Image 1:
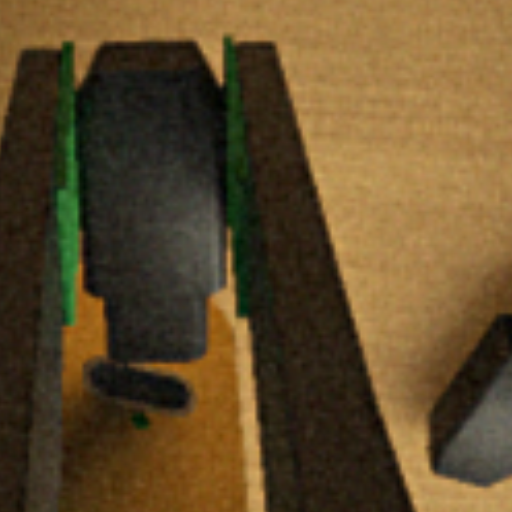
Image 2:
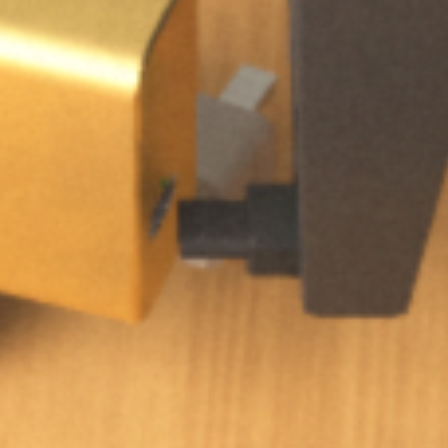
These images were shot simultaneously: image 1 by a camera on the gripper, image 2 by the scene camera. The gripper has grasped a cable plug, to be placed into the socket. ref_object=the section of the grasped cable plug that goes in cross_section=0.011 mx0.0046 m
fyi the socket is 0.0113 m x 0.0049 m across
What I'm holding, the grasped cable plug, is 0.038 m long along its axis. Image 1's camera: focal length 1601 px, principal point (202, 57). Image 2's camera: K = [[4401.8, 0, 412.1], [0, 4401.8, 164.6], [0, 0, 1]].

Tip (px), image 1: (156, 350)
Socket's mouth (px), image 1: (139, 386)
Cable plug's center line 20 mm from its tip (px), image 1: (152, 202)
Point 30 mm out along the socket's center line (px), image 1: (237, 178)
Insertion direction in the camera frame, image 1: [-0.34, 0.78, 0.52]
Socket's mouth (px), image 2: (162, 206)
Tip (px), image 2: (178, 228)
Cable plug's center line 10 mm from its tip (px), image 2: (242, 229)
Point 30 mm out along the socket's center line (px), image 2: (347, 250)
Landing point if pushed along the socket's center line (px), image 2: (160, 224)
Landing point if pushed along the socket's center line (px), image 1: (148, 368)

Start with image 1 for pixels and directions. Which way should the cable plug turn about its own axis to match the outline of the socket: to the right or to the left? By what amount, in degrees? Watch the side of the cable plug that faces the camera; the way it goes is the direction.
0°

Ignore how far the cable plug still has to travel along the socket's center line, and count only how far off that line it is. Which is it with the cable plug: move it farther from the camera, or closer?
Move it closer to the camera, 3.0 mm.

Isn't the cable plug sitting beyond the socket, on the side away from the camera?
Yes

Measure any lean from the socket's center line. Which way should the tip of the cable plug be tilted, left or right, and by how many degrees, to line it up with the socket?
Left, 20 degrees

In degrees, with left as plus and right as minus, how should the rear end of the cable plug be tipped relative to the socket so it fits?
-20°

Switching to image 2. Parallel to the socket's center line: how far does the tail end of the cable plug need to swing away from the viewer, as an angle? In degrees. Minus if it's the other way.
-16
